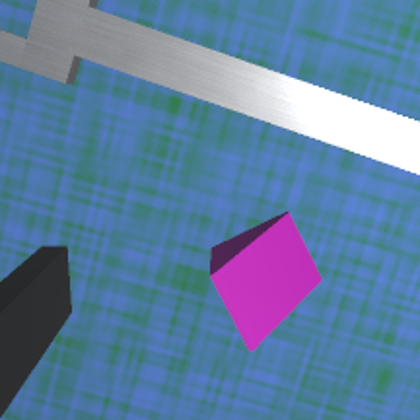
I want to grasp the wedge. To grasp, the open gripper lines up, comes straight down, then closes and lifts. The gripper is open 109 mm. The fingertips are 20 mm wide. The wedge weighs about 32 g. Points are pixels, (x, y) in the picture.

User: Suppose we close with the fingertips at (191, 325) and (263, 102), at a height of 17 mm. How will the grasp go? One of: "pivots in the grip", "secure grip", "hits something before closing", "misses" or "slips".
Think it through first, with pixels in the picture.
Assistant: Way in: clear.
The fingers overlap it by 22 mm from their tips.
They meet a corner or a slope.
That's too steep for friction to hold.
Answer: slips
